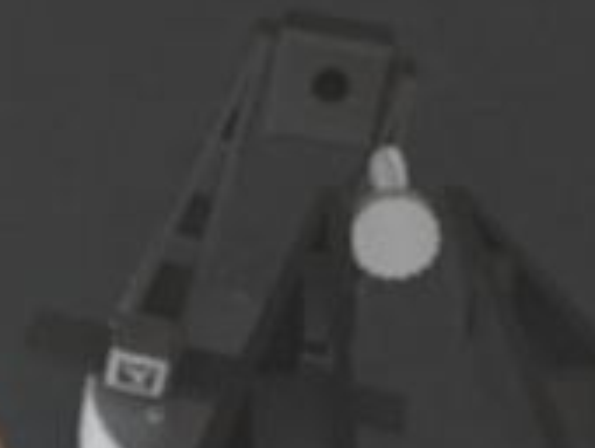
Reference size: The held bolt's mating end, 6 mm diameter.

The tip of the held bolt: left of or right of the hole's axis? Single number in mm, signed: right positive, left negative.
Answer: +9
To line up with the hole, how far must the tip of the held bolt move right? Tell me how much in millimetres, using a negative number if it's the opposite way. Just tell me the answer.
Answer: -9
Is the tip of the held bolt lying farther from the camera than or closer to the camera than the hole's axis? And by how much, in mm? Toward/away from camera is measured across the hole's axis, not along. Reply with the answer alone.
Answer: 14 mm farther
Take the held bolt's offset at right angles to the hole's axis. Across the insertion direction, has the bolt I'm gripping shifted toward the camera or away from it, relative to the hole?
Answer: It has shifted away from the camera.
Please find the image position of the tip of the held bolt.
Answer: (387, 160)
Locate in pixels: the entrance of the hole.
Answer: (330, 85)
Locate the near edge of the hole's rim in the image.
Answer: (328, 68)
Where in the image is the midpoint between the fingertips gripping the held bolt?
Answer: (392, 207)
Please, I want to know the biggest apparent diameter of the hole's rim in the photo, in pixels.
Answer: 38
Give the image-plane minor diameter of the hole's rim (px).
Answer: 36
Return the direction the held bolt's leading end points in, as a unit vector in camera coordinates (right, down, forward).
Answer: [0.05, -0.45, 0.89]
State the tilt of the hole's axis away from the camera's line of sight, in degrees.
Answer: 16
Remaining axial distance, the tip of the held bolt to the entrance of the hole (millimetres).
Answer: Unclear from this far: probably 6 to 24 mm. A closer look would help.
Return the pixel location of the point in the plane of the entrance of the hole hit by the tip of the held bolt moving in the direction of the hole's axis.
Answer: (384, 143)
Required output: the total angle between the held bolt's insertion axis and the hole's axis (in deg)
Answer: 2
